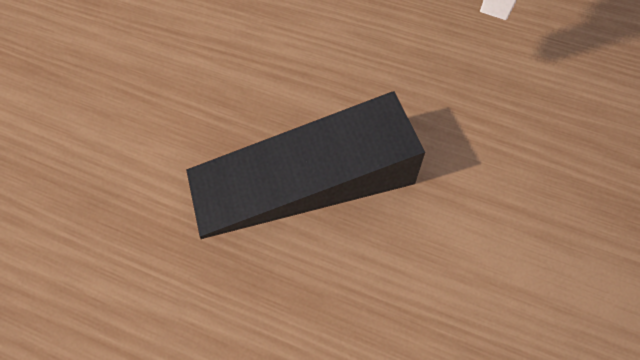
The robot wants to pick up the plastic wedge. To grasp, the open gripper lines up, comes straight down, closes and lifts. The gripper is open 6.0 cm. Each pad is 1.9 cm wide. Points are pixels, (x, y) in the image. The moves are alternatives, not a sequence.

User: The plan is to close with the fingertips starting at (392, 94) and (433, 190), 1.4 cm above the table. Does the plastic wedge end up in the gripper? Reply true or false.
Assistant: true

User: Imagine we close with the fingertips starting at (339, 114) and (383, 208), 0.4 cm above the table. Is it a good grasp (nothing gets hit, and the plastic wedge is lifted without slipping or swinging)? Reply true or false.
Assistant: true

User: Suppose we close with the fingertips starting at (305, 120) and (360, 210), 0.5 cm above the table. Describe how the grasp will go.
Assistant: It's held firmly, and lifts cleanly.

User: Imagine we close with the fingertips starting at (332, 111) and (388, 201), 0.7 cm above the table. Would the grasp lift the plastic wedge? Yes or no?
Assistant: Yes

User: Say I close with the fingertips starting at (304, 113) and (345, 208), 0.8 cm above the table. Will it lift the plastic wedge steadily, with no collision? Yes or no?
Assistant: Yes

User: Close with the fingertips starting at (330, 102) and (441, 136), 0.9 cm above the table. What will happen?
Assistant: It slips out as the fingers close.

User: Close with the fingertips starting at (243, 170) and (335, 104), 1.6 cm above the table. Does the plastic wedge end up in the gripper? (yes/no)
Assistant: no

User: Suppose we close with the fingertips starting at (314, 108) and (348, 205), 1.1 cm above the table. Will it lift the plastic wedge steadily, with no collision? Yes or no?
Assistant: Yes
